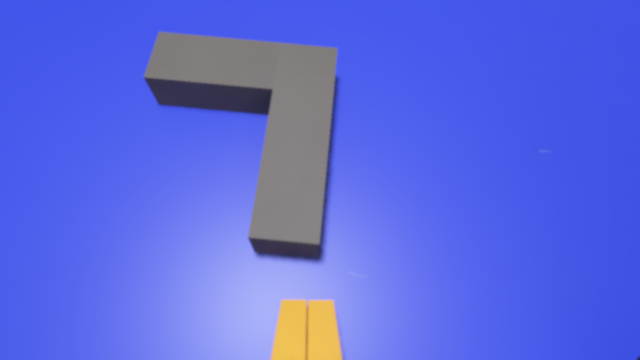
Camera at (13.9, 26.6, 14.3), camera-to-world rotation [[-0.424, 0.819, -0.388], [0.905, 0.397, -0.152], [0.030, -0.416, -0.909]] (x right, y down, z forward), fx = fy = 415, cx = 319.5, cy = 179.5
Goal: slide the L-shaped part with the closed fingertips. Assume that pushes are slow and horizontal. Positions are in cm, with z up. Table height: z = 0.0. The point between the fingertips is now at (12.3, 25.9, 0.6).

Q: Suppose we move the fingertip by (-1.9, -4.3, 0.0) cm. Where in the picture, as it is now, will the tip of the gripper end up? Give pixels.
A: (220, 206)

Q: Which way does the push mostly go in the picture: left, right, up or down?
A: up

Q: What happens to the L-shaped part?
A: It slides, and turns clockwise by about 15° (seen from above).
